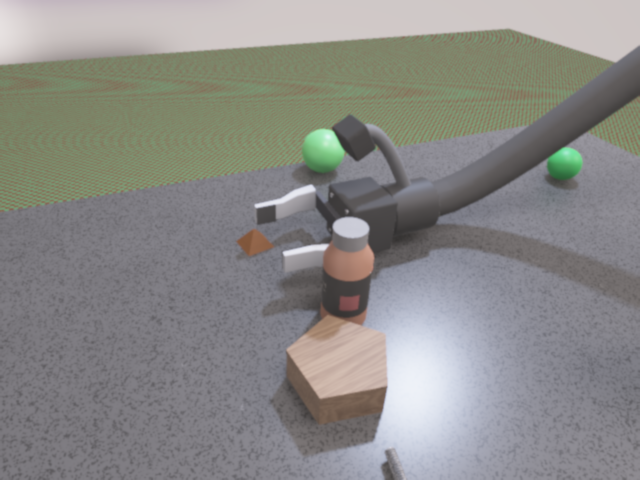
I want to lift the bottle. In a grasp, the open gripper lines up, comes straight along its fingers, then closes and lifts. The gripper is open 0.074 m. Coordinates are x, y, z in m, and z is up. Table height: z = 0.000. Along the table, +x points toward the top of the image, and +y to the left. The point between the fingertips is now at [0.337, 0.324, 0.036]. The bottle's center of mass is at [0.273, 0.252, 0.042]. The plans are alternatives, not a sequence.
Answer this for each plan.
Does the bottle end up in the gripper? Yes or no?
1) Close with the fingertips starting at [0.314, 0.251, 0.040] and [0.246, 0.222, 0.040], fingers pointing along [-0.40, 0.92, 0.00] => No
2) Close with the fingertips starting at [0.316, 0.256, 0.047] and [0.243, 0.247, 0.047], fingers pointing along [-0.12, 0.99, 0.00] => Yes
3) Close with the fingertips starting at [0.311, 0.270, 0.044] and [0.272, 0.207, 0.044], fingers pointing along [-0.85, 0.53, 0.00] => No
